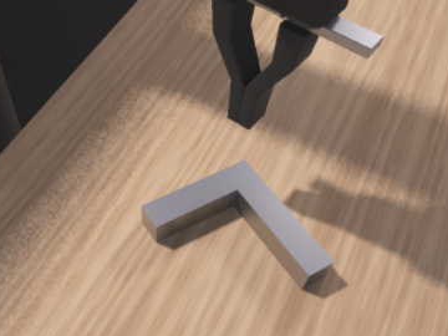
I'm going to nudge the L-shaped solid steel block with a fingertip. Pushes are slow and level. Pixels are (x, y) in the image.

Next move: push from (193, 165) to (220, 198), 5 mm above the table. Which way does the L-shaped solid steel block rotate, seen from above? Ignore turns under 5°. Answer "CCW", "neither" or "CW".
neither
